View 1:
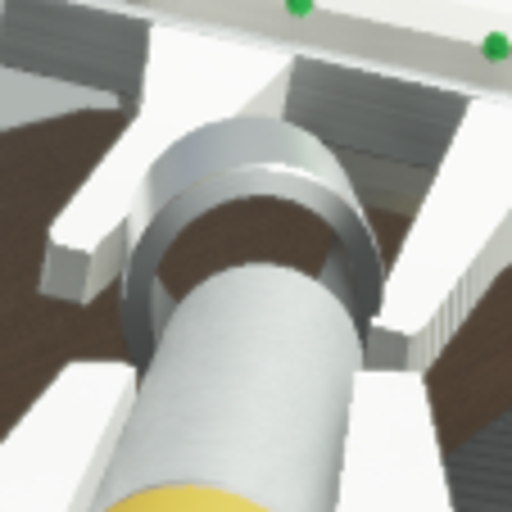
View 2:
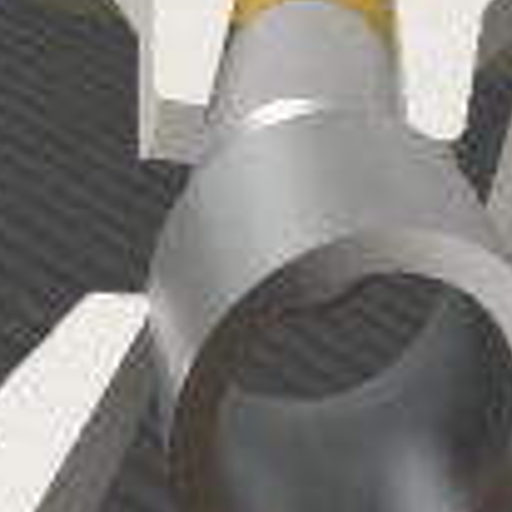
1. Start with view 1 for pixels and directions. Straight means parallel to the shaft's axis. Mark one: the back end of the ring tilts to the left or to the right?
left

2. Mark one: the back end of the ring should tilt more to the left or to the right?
right

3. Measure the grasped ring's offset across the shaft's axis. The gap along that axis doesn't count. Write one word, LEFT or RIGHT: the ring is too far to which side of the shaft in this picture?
LEFT

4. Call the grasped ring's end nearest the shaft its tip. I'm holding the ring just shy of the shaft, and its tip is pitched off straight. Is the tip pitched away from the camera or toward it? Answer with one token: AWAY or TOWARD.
TOWARD

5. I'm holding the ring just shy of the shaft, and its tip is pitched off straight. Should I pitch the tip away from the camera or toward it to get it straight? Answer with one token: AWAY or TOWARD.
AWAY
